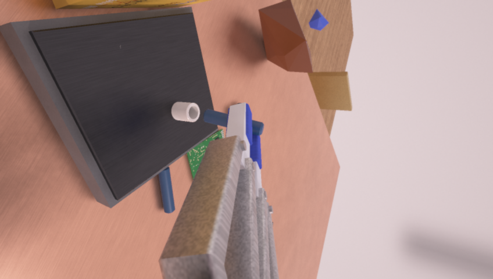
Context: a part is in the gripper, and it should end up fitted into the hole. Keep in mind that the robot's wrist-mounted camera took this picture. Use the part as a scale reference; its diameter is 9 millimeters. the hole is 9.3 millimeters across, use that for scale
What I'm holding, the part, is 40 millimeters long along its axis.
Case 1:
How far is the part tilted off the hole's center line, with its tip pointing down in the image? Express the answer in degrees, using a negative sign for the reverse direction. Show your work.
Tip at (205, 115)
30 mm back along its center line: (247, 125)
If it were straight, that would be at (242, 119)
The difference has a component of 6.5 px down in the image
At about 1.59 px/mm, that's 6.5 / 1.59 = 4.1 mm
Its rear end leans asin(4.1 / 30) = 8° that way, so its tip points up in the image
So: -8
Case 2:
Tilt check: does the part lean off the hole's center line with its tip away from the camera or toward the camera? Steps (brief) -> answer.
If it were straight, the part would be seen about 49° from end-on
It's seen about 68° from end-on
Its rear end leans 68 - 49 = 19° away from the camera, so its tip points toward the camera
So: toward
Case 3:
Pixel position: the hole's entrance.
(193, 112)
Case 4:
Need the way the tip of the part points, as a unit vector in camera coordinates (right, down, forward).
[-0.95, -0.25, 0.19]
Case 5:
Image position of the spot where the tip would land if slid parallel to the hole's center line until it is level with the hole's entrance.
(193, 113)
